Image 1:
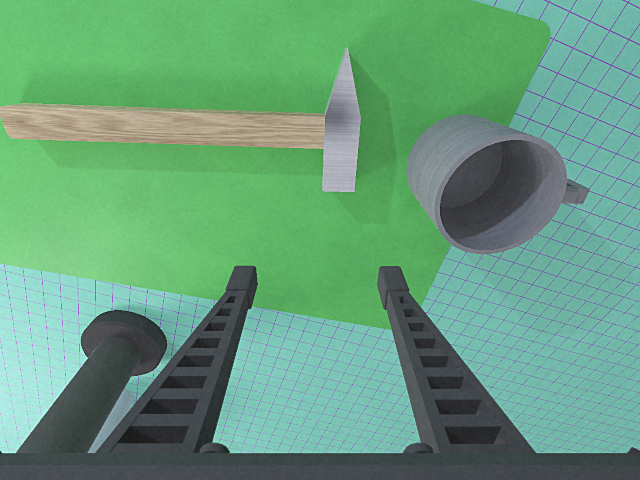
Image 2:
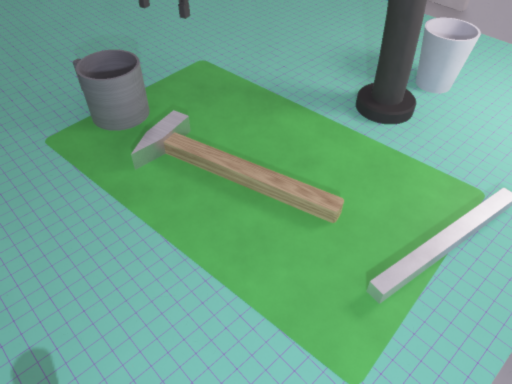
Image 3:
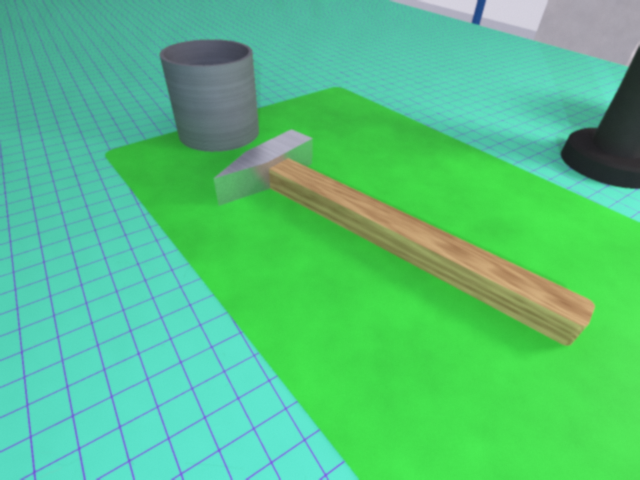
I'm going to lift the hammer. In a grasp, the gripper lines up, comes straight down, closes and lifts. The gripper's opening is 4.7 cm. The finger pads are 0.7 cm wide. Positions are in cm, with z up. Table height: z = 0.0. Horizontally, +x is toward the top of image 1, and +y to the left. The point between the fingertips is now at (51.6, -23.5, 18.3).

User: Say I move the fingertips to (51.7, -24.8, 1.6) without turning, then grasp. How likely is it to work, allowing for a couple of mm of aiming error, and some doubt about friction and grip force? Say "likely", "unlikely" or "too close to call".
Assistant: likely

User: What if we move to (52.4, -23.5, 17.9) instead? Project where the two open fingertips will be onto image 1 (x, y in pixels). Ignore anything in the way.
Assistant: (257, 251) and (377, 252)

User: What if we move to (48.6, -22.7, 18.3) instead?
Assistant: (244, 331) and (352, 332)

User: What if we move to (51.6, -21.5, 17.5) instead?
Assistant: (211, 263) and (325, 264)

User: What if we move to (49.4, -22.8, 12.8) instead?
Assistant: (264, 250) and (346, 251)
